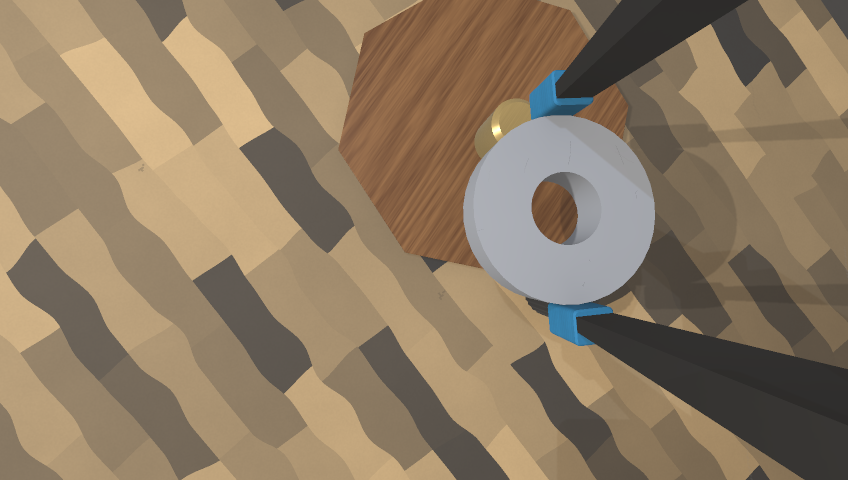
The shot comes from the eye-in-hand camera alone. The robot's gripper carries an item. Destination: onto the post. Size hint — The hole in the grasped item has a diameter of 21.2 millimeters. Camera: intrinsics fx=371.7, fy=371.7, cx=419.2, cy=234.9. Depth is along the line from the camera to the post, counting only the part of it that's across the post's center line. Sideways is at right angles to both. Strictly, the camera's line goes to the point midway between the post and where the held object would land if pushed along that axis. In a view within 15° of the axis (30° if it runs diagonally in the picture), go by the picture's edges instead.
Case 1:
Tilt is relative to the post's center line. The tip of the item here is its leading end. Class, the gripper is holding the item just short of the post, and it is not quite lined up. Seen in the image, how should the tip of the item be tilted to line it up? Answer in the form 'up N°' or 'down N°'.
up 2°

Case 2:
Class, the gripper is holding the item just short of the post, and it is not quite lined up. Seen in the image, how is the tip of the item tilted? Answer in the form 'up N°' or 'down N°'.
down 2°

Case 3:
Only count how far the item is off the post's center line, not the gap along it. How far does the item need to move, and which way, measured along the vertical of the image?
30.6 mm toward the top

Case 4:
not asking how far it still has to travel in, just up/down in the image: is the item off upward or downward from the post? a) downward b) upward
a

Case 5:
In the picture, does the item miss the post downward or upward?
It misses downward in the picture.
